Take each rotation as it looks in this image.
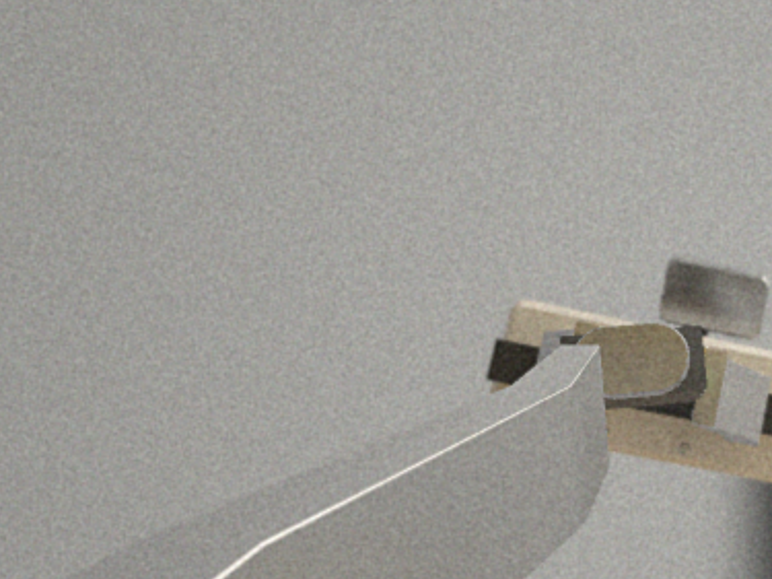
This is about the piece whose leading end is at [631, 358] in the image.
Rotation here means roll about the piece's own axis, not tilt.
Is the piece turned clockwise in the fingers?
no
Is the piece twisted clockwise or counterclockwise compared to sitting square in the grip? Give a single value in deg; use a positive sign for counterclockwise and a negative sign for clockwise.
16.7
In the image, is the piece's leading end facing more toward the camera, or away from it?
toward
